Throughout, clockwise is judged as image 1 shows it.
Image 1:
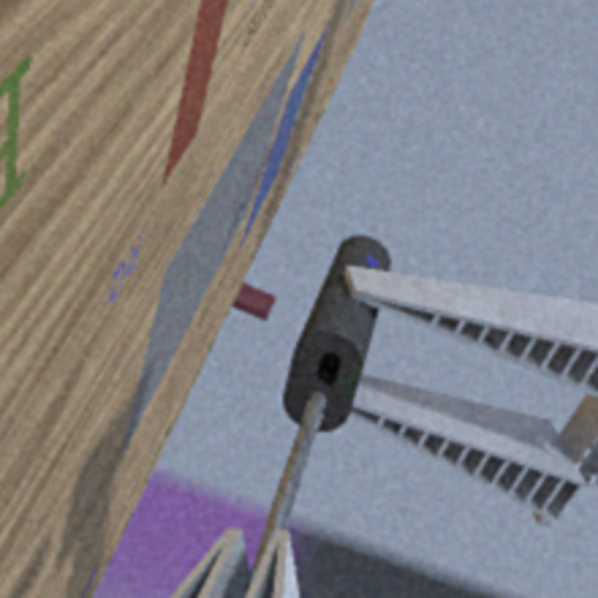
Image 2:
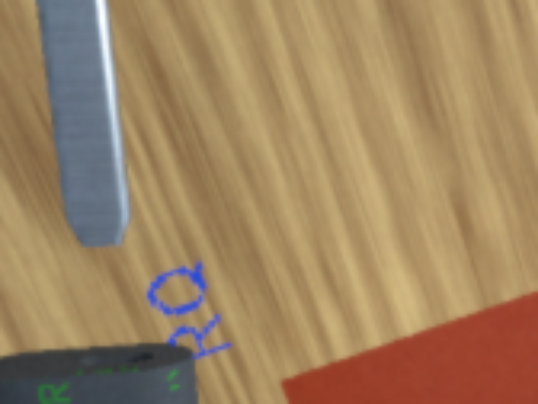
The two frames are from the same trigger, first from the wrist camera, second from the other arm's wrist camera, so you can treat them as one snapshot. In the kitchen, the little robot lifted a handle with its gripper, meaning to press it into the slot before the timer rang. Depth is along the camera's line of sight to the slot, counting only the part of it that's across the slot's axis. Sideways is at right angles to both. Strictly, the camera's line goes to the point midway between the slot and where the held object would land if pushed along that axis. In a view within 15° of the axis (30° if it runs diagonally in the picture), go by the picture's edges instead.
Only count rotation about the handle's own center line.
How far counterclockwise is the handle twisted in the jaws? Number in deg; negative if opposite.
-19
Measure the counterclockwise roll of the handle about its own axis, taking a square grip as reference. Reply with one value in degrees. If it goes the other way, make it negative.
-19
